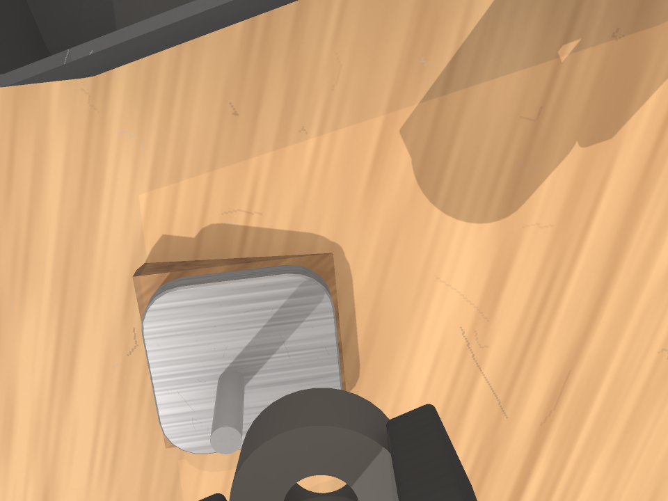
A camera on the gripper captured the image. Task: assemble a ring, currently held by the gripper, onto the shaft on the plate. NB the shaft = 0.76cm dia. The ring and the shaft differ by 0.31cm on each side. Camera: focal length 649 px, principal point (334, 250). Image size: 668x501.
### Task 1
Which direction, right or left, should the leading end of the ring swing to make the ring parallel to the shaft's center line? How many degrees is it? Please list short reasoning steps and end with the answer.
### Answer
Leading end at (322, 462)
10 mm back along its center line: (321, 491)
If it were straight, that would be at (327, 494)
The difference has a component of 5.5 px left
At about 5.29 px/mm, that's 5.5 / 5.29 = 1.0 mm
Its back end leans asin(1.0 / 10) = 6° that way, so its leading end points right
=> 6° left
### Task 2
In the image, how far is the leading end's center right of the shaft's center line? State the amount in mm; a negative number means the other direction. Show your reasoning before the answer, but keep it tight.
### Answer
Leading end at (322, 462), shaft at (226, 440)
Gap along the axis ≈ 25.3 mm
Pushed straight on, it lands at (312, 399)
Its miss has a component of 87.7 px right
Scale that way ≈ 4.17 px/mm
Offset = 87.7 / 4.17 = 21.0 mm
=> 21.0
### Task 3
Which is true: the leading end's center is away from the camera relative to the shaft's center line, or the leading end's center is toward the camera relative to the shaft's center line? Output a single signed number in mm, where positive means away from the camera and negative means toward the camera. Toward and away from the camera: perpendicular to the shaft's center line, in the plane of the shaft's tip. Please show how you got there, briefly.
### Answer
Leading end at (322, 462), shaft at (226, 440)
Gap along the axis ≈ 25.3 mm
Pushed straight on, it lands at (312, 399)
Its miss has a component of 36.4 px toward the camera
Scale that way ≈ 3.67 px/mm
Offset = 36.4 / 3.67 = 9.9 mm
=> -9.9
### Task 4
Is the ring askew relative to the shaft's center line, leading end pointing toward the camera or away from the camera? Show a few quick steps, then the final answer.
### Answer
If it were straight, the ring would be seen about 35° from end-on
It's seen about 31° from end-on
Its back end leans 35 - 31 = 4° toward the camera, so its leading end points away from the camera
=> Away
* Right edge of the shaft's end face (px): (242, 439)
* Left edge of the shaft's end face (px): (210, 441)
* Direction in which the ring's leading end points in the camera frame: [0.00, -0.23, 0.97]
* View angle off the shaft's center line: 33°
